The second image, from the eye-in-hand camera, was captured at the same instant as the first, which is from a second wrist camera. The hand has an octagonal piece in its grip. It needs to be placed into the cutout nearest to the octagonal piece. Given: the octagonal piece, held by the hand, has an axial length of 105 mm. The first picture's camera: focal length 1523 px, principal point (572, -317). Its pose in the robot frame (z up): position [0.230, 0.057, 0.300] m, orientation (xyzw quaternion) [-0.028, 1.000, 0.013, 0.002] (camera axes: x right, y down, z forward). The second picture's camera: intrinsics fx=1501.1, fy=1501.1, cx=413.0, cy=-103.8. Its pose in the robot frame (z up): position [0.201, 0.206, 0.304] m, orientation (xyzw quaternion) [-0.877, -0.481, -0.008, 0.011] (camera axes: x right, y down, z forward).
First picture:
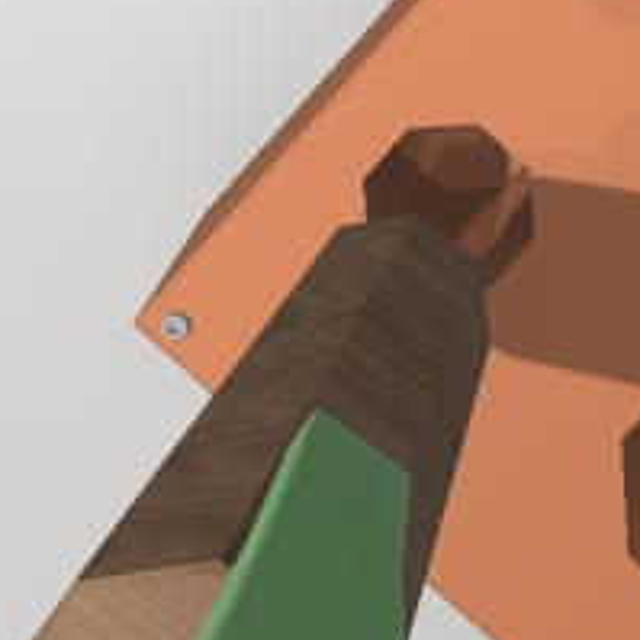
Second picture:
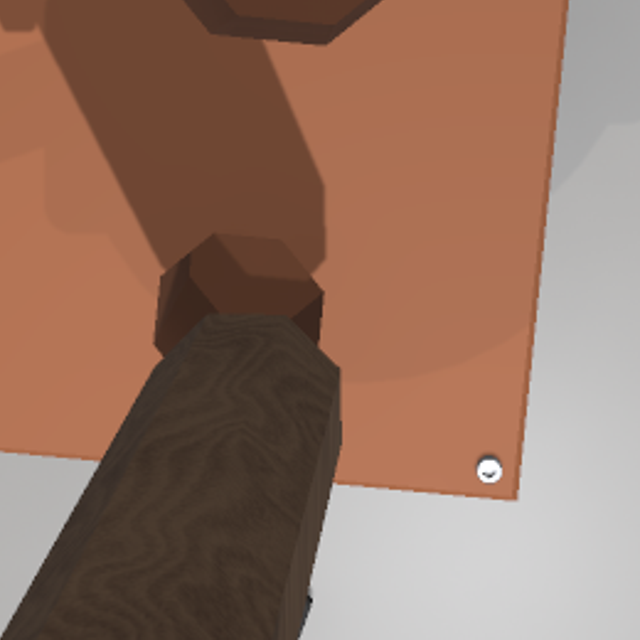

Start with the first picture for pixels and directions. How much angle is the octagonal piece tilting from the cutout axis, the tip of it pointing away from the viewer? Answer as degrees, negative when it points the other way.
6
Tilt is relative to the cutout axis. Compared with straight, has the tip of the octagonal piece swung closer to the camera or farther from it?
farther
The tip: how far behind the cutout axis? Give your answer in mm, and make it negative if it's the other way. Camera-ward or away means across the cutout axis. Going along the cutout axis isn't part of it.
3.3
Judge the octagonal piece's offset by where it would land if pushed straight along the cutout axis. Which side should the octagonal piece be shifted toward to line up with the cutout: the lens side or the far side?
the lens side
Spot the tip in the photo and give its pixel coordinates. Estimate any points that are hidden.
(392, 315)
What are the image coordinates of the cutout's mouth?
(448, 208)
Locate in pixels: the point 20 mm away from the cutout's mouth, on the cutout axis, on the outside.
(437, 257)
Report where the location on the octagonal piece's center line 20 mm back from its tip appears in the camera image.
(367, 364)
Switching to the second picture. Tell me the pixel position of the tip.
(248, 403)
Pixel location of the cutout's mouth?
(238, 318)
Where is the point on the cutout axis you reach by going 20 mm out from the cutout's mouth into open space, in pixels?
(226, 353)
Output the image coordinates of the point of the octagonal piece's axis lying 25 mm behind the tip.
(216, 486)
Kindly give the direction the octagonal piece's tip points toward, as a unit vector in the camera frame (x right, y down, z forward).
[0.06, -0.09, 0.99]
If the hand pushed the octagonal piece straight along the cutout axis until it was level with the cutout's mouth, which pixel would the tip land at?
(266, 335)
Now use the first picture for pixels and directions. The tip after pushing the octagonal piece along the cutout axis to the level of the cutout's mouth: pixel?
(418, 222)
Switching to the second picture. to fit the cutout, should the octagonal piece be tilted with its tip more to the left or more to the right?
left
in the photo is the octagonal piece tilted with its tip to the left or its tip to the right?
right
